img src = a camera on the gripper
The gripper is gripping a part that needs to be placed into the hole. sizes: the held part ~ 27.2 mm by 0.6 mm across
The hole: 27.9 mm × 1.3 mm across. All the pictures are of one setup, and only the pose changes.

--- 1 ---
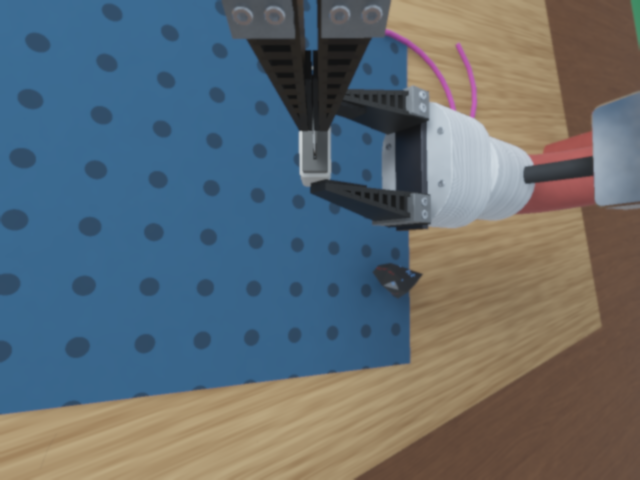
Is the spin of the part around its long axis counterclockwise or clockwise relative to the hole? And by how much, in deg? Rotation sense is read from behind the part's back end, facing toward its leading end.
0°
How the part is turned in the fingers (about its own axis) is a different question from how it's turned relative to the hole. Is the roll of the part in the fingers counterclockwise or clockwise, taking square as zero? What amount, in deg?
0°
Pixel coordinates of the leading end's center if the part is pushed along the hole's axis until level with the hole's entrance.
[314, 132]

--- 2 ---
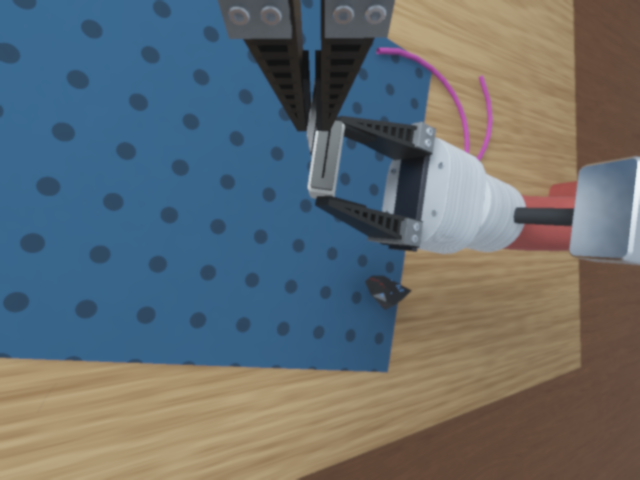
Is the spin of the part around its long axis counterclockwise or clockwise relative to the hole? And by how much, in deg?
0°
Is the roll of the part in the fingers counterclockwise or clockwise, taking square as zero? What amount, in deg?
8° clockwise
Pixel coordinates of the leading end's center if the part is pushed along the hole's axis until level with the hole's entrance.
[316, 146]

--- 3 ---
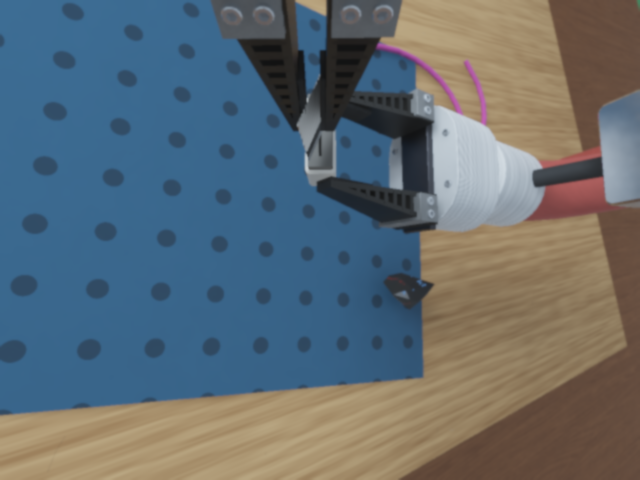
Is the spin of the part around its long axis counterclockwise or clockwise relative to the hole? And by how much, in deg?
23° clockwise
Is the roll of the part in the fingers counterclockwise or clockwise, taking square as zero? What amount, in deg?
23° clockwise
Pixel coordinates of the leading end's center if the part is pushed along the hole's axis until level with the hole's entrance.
[320, 141]

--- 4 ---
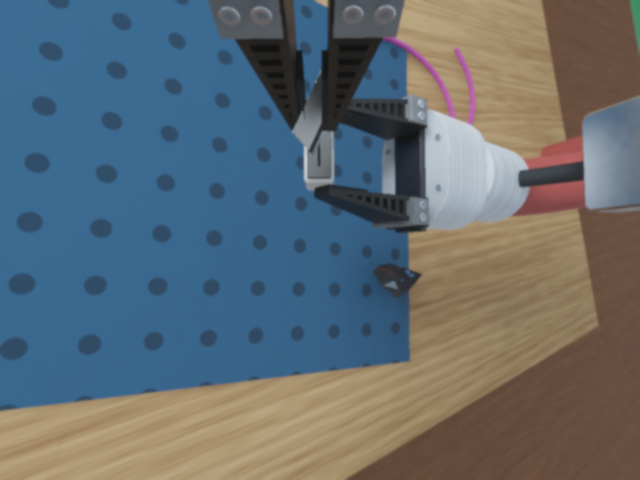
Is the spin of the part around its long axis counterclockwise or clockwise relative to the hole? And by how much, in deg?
26° clockwise
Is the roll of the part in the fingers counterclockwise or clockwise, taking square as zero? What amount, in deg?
26° clockwise
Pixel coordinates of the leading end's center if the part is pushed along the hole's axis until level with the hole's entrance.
[324, 138]

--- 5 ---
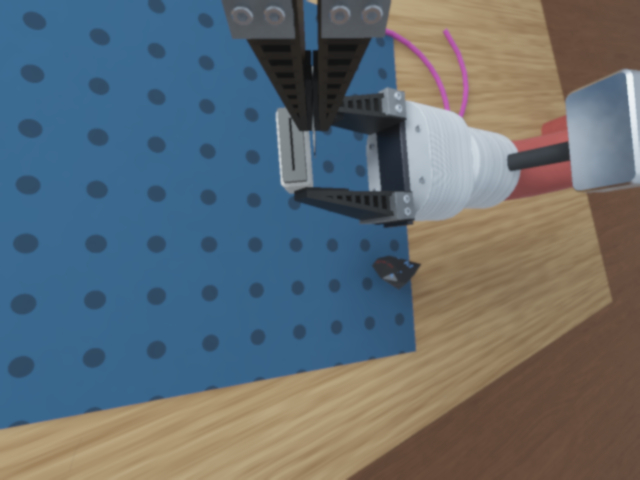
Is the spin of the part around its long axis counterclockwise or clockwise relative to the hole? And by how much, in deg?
4° clockwise
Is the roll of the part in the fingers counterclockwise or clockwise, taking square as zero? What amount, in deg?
0°
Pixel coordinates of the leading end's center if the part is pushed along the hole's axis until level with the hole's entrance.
[316, 137]

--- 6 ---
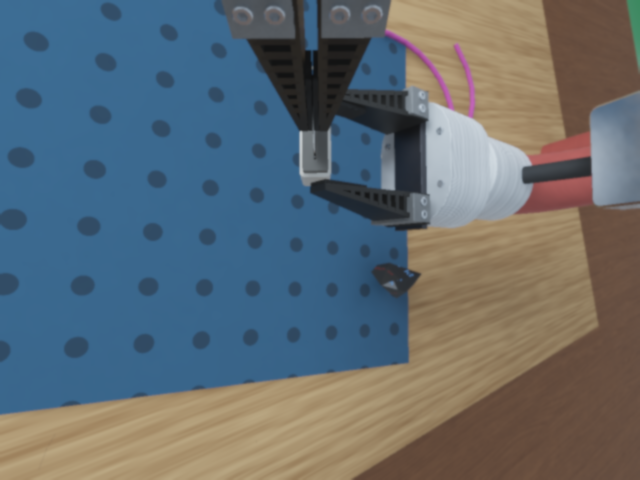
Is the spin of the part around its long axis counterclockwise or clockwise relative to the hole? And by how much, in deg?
0°
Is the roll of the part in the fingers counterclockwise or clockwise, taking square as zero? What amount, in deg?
0°
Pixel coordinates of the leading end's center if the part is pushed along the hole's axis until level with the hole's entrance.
[314, 132]

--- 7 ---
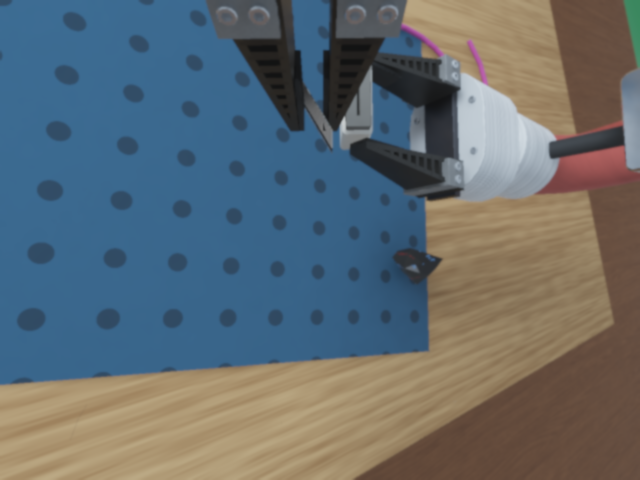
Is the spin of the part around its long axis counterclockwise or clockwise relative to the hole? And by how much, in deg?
30° counterclockwise
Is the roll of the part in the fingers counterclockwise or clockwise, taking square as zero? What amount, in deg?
30° counterclockwise
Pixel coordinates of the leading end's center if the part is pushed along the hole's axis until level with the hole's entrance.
[318, 134]

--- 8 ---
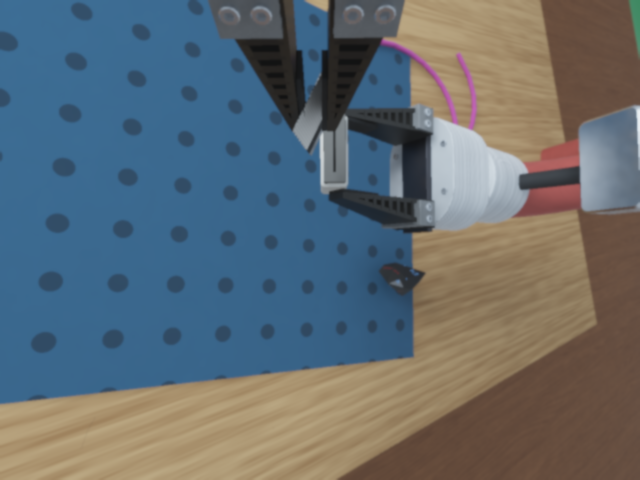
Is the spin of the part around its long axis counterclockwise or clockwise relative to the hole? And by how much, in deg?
27° clockwise
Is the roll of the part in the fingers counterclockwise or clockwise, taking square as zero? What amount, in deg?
27° clockwise
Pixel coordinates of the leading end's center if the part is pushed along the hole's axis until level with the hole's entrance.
[322, 147]
